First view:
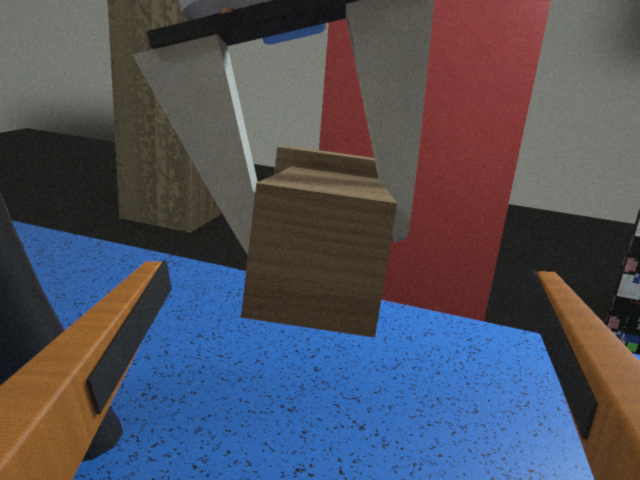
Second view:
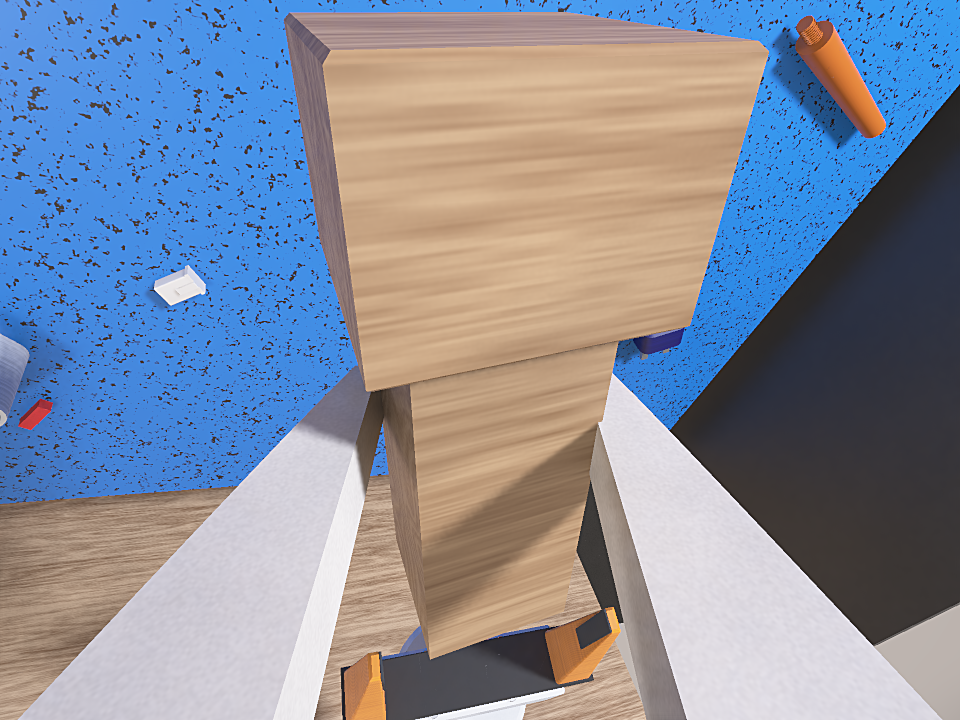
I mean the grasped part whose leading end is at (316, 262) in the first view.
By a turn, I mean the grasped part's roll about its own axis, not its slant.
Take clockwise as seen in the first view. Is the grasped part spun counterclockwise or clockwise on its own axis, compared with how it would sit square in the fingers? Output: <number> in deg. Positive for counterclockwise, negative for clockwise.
-20
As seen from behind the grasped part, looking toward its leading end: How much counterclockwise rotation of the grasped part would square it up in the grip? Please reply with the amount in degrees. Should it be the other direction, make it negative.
-20
